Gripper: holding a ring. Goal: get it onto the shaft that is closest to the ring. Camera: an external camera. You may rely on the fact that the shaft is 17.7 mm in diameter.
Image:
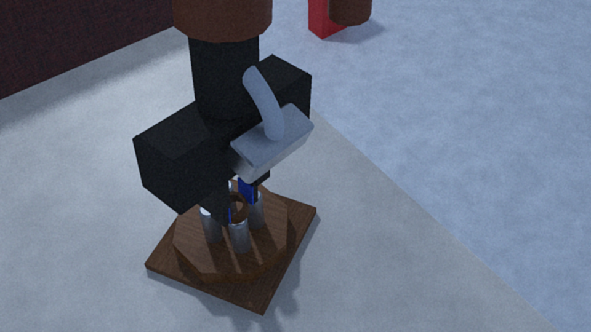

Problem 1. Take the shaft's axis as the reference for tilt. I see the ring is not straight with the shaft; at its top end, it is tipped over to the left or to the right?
It is tipped to the left.
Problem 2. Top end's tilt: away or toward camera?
toward
